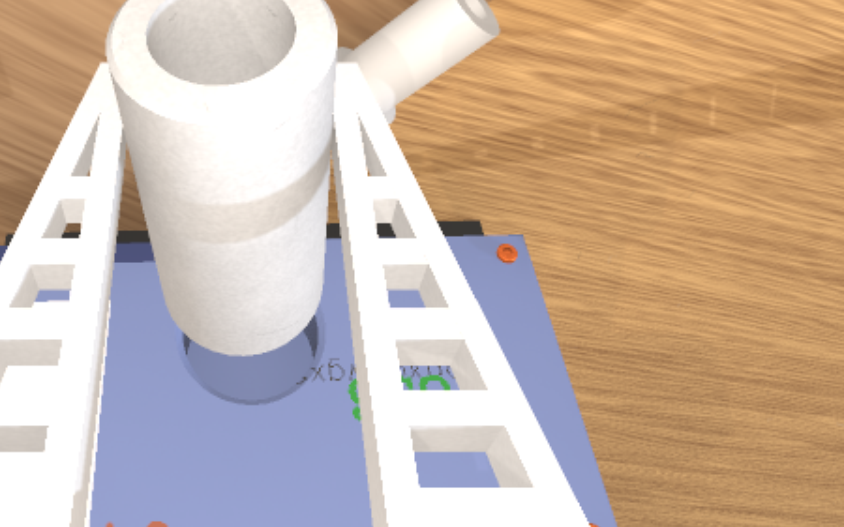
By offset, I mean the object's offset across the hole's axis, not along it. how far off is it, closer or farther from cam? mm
closer, 8 mm
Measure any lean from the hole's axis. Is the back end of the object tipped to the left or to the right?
left
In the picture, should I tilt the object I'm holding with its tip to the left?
Yes
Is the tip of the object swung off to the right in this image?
Yes.
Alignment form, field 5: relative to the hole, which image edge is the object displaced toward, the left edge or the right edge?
Left edge
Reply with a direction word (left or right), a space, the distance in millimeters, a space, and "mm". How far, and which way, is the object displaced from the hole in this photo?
left 2 mm
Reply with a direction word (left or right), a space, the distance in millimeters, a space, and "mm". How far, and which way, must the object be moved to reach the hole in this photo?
right 2 mm
